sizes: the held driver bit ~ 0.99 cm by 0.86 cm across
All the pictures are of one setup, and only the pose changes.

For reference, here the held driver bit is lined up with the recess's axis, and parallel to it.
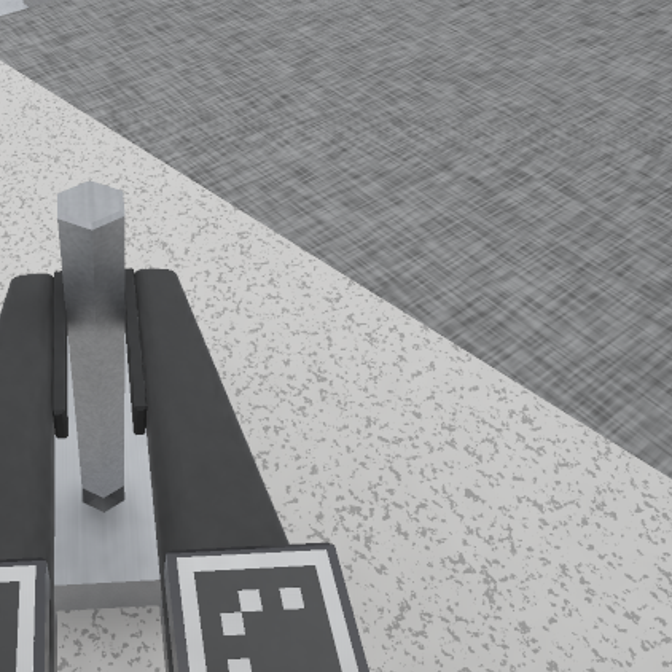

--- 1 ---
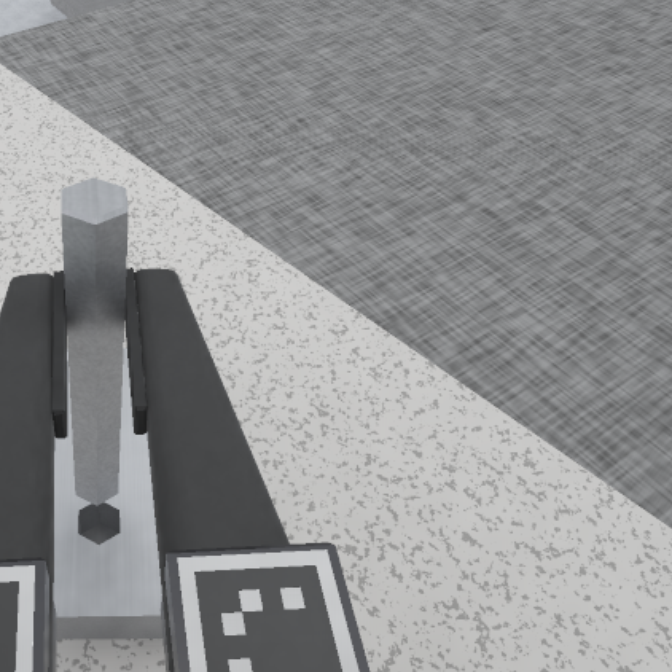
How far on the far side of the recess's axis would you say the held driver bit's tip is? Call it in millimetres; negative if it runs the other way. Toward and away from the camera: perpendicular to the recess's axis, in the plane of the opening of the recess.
2.2
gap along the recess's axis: 12.3 mm

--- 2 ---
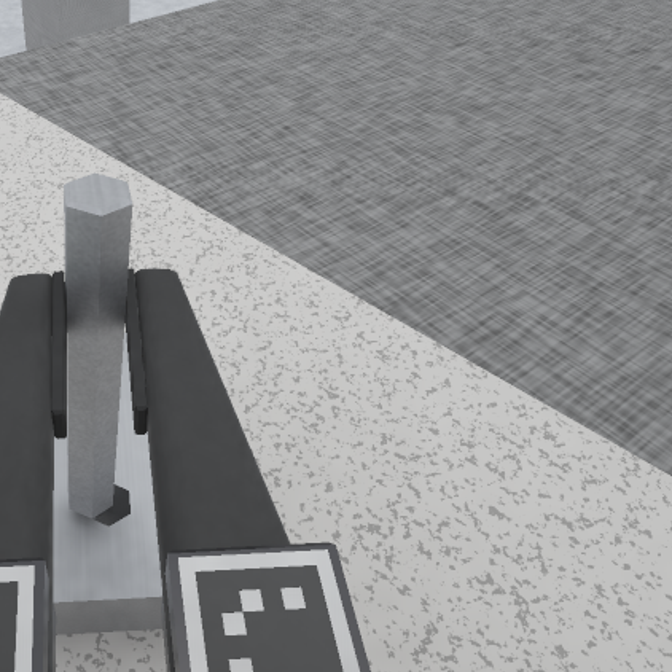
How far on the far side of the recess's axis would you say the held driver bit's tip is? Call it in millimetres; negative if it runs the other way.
0.7
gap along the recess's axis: 1.1 mm

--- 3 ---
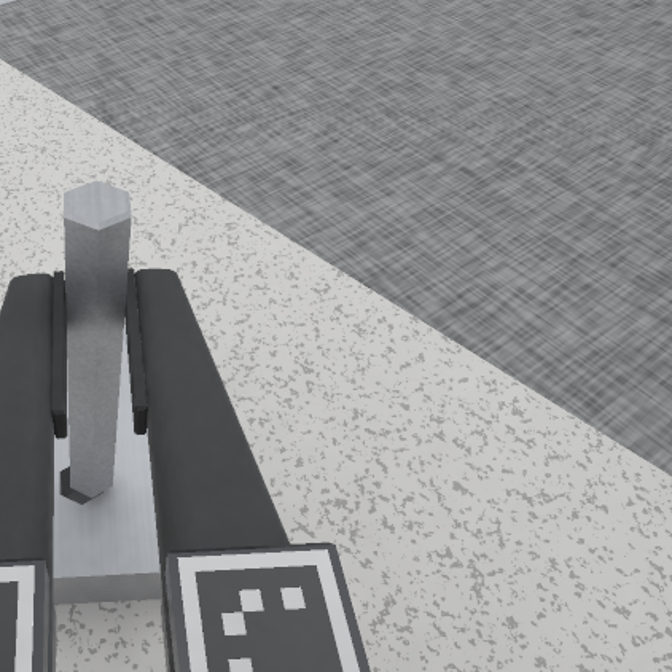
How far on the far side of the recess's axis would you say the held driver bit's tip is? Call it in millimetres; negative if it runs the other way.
0.2
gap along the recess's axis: 1.2 mm

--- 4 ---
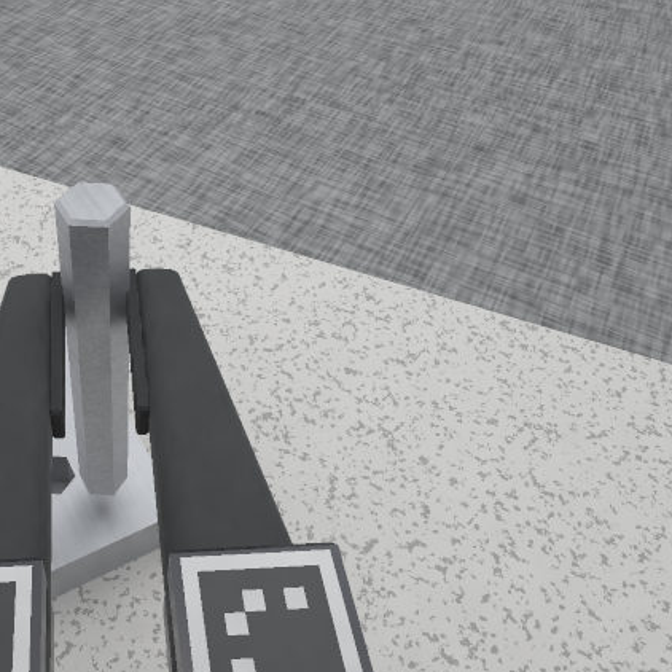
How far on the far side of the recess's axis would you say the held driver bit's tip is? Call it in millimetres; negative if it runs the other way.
-5.7
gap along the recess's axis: 6.5 mm
